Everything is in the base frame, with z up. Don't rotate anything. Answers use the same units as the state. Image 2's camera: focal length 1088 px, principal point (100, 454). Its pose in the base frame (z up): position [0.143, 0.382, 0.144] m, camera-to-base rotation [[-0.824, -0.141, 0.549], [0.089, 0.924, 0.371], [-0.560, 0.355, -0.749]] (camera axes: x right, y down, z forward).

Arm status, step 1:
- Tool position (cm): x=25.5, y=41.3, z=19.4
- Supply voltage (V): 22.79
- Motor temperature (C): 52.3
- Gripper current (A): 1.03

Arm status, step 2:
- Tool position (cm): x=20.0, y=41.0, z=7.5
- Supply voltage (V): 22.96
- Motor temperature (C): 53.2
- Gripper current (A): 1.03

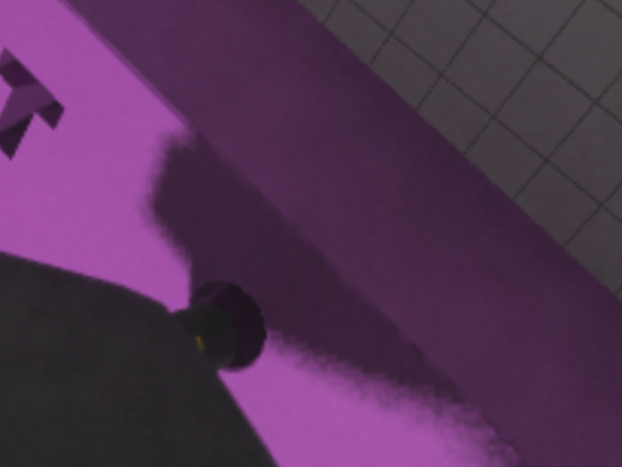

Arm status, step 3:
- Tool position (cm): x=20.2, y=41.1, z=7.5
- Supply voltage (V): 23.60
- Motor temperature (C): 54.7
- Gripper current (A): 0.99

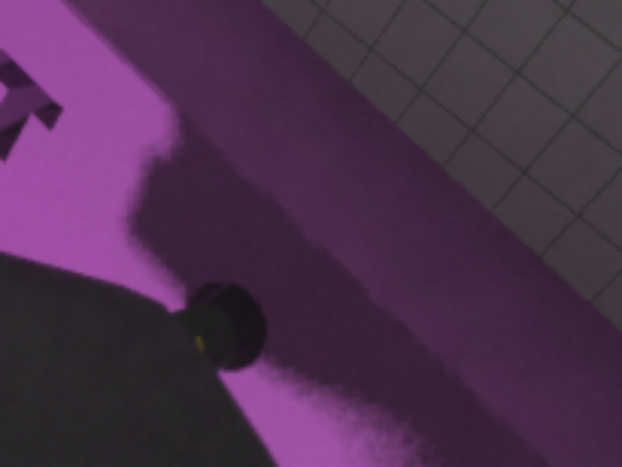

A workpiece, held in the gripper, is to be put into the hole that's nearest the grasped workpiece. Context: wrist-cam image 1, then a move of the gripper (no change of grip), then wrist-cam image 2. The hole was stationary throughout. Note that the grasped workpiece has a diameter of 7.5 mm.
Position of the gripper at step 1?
x=25.5, y=41.3, z=19.4
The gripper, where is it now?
x=20.2, y=41.1, z=7.5
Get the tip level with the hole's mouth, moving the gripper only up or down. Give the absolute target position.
x=20.2, y=41.1, z=7.4
